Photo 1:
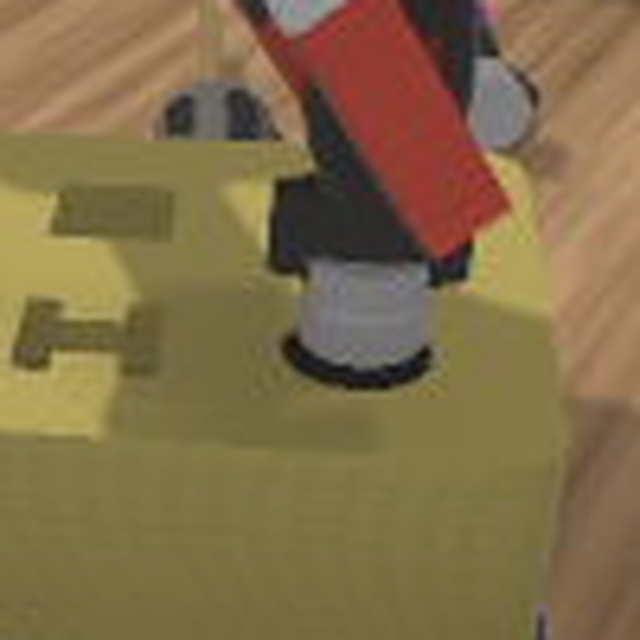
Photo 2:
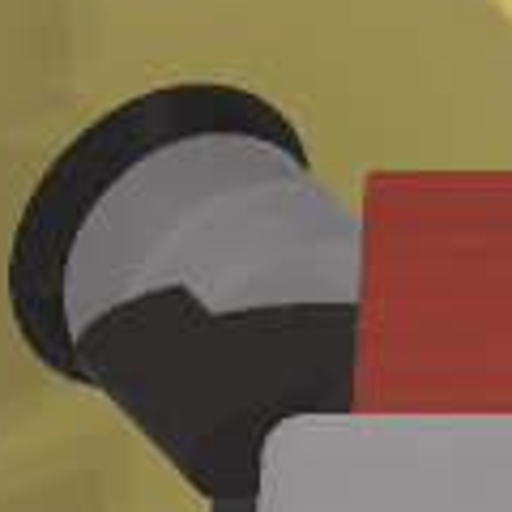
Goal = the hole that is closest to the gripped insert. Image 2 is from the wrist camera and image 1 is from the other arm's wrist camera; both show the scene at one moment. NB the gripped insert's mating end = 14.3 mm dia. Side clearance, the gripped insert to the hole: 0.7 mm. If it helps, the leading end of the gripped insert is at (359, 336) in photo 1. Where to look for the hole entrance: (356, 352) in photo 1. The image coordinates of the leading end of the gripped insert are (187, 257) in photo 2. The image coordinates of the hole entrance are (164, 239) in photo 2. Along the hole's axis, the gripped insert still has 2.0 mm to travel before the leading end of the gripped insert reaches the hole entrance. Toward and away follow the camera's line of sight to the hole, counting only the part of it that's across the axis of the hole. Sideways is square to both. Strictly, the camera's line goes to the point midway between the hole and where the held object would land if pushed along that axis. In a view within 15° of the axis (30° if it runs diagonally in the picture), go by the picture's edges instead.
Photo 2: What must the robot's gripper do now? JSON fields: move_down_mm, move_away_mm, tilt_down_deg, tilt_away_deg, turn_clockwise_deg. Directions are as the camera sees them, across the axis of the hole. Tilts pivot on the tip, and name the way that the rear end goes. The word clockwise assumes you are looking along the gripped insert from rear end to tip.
{"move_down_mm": 0.1, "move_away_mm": -0.1, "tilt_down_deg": 0, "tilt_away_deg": 0, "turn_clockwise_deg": 0}
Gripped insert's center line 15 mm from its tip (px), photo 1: (372, 219)
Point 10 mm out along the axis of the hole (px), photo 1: (364, 275)
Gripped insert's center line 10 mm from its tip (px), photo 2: (290, 358)
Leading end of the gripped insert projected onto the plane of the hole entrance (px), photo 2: (167, 238)
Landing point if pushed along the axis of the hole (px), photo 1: (358, 351)
